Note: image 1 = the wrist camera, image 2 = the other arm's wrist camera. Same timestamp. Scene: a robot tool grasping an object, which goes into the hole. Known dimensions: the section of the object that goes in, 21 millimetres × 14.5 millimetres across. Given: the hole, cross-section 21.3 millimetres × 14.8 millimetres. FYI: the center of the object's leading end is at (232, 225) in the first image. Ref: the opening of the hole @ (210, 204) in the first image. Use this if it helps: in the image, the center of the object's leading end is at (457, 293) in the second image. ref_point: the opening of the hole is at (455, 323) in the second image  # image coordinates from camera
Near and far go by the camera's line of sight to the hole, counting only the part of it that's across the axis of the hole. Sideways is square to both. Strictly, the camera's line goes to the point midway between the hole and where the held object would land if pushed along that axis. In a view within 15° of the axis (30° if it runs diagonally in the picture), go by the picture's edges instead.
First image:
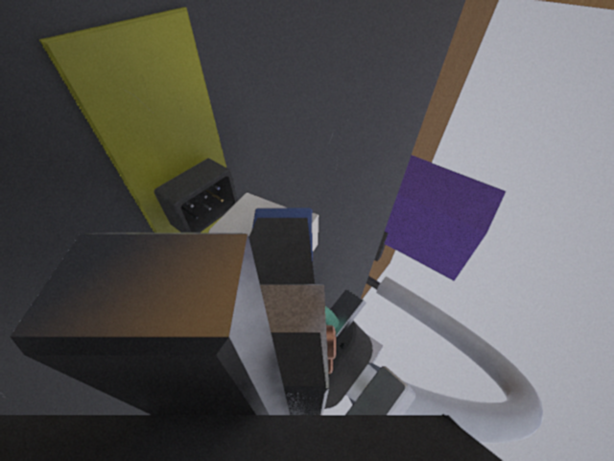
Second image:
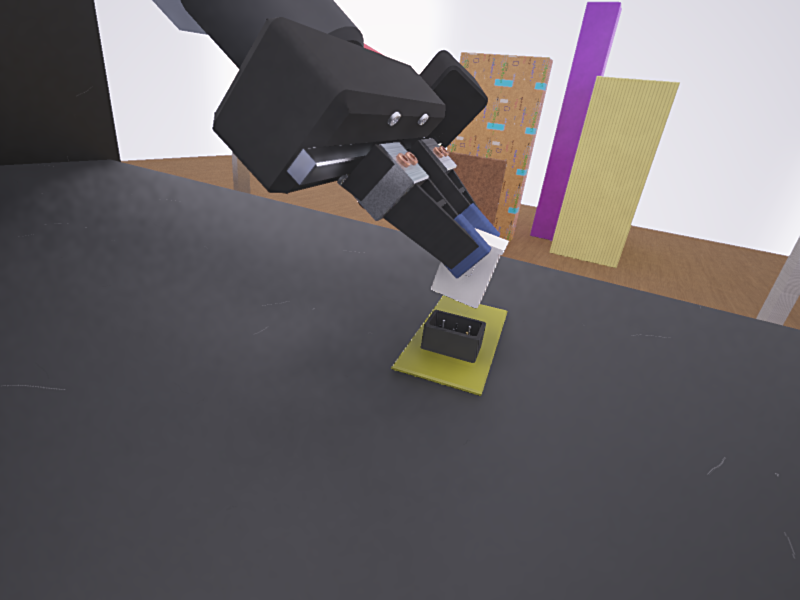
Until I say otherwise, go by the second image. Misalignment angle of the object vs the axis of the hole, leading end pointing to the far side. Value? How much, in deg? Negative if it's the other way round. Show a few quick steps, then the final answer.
Leading end at (457, 293)
10 mm back along its center line: (465, 273)
If it were straight, that would be at (460, 271)
The difference has a component of 0.2 px to the near side
At about 0.82 px/mm, that's 0.2 / 0.82 = 0.2 mm
Its rear end leans asin(0.2 / 10) = 1° that way, so its leading end points to the far side
So: 1

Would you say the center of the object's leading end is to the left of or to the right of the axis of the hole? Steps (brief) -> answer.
Leading end at (457, 293), hole at (455, 323)
Gap along the axis ≈ 14.0 mm
Pushed straight in, it lands at (451, 322)
Its miss has a component of 4.1 px left
Scale that way ≈ 2.28 px/mm
Offset = 4.1 / 2.28 = 1.8 mm
So: Left

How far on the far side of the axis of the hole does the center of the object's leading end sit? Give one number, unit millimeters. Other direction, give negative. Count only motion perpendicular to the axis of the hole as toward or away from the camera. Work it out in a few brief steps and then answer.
The second image: leading end at (457, 293), hole at (455, 323)
The first image: leading end at (232, 225), hole at (210, 204)
Let g be the gap along the axis, d the offset away from the second image's camera, and s the offset to the right in the second image
s ≈ -1.8 mm
In the second image it looks 12.6 mm out along the axis: 0.89 g + 0.45 d = 12.6
In the first image it looks 9.8 mm out along the axis: 0.74 g - 0.63 d + 0.22 s = 9.8
Solving: g = 14.0 mm, d = 0.3 mm
So: 0.3

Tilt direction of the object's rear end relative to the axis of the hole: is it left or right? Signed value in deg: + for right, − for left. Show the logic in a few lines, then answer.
Leading end at (457, 293)
10 mm back along its center line: (465, 273)
If it were straight, that would be at (460, 271)
The difference has a component of 4.2 px right
At about 2.41 px/mm, that's 4.2 / 2.41 = 1.7 mm
Its rear end leans asin(1.7 / 10) = 10° that way, so its leading end points left
So: 10

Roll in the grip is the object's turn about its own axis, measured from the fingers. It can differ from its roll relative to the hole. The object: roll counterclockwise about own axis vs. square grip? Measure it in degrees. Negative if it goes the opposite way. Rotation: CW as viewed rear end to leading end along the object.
0

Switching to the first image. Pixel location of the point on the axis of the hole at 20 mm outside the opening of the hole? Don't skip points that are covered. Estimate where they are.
(248, 229)

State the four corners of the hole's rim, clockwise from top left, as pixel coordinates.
(179, 206), (228, 174), (235, 203), (192, 235)

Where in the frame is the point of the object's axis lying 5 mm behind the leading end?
(244, 229)

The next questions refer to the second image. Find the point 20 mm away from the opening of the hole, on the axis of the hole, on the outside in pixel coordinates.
(463, 281)

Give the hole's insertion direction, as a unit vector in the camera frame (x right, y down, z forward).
[-0.11, 0.90, 0.42]

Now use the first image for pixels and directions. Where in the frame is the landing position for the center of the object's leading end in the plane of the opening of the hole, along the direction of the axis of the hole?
(206, 207)
